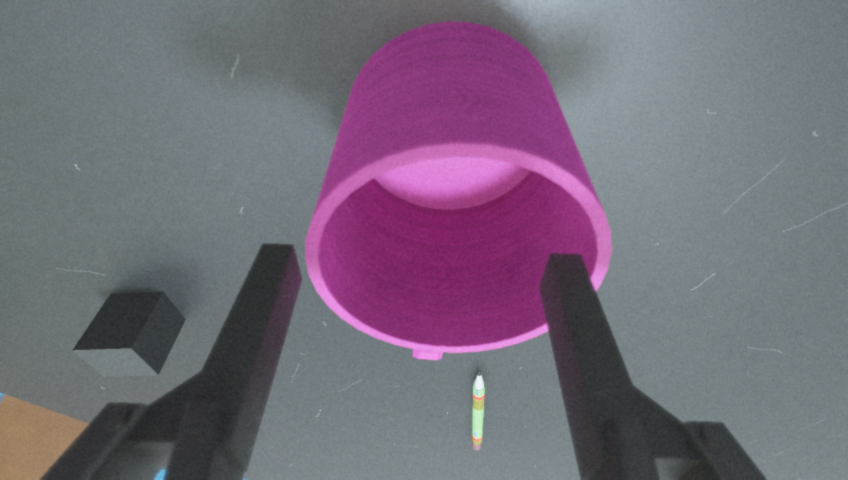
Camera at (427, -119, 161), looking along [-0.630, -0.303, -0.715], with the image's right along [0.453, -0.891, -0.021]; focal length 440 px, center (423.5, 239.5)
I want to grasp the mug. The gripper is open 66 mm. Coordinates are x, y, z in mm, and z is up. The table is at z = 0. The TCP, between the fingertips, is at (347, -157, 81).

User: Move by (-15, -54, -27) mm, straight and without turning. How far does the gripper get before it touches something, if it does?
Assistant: About 9 mm

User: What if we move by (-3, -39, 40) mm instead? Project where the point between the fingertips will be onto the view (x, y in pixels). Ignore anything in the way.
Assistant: (557, 453)

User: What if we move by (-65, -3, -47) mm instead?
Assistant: (364, 277)
